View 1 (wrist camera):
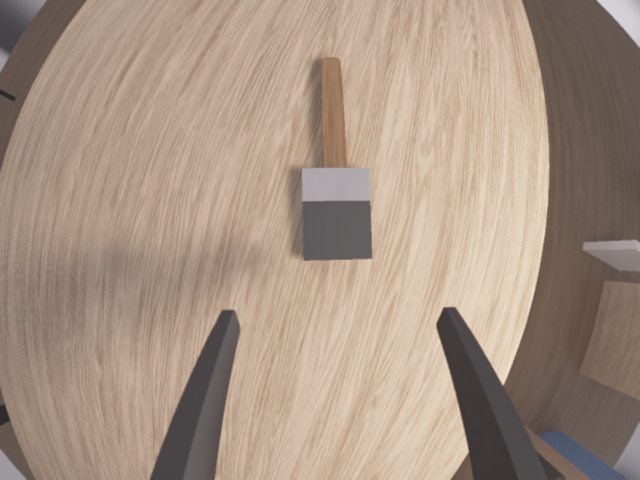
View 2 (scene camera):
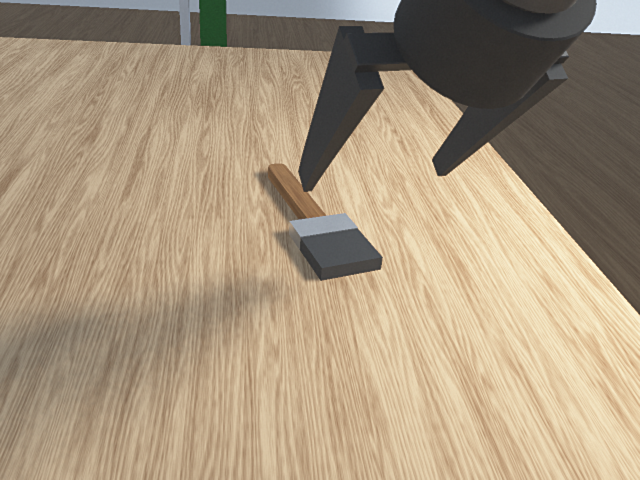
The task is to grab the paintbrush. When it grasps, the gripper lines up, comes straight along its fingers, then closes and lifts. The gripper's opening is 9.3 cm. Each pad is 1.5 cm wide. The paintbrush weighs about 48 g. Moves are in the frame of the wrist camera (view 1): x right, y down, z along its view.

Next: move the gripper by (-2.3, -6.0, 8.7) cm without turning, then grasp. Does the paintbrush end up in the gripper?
No.
